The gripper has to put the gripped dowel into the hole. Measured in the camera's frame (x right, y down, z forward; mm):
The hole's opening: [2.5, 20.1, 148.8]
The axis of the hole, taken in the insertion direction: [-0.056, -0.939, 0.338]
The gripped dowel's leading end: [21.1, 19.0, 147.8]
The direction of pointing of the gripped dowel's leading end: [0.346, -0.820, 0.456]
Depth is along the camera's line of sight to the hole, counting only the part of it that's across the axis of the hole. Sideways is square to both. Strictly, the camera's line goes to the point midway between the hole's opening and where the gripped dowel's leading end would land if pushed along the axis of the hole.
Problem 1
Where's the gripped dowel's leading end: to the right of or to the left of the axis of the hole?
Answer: Right
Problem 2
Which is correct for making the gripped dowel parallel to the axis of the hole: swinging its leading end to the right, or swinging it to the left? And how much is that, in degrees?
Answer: 22° left
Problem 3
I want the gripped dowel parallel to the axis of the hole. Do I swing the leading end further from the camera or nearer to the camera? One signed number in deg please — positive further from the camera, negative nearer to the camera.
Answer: -12
